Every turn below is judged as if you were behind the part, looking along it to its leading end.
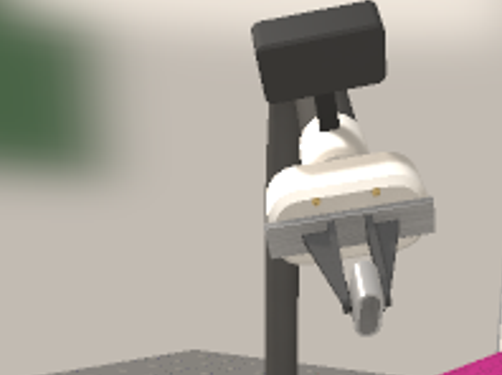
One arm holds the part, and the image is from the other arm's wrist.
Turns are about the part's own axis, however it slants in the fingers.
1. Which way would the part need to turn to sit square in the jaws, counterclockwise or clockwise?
Clockwise

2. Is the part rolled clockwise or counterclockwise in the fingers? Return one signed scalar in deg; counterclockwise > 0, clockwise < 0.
12
